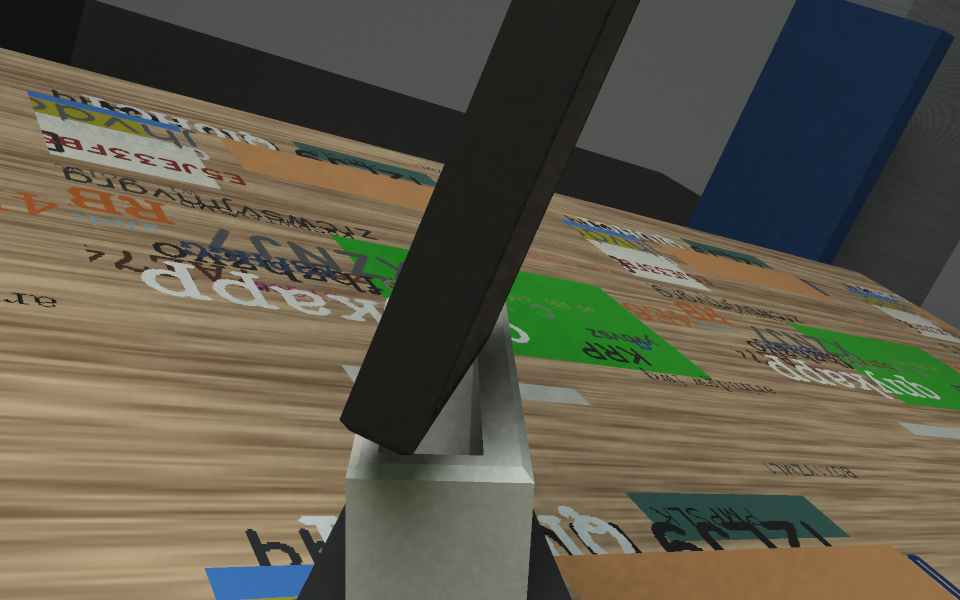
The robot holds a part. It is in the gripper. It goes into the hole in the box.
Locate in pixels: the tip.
(424, 379)
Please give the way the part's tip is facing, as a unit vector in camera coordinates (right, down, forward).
[-0.39, 0.88, 0.26]
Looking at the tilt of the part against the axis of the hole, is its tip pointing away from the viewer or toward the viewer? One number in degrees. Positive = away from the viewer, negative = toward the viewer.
0
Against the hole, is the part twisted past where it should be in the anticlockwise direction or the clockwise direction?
clockwise
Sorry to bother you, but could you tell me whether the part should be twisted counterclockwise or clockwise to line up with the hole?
Counterclockwise
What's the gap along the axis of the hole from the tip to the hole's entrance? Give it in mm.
4.6 mm
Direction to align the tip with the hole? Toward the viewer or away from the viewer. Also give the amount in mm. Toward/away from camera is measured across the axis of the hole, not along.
away, 15.5 mm
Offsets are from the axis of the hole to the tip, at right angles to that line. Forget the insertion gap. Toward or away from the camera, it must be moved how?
Away from the camera
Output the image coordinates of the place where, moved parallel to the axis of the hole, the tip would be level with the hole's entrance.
(423, 406)
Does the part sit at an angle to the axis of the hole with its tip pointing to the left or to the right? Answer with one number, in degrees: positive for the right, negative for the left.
-20
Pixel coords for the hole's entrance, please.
(435, 369)
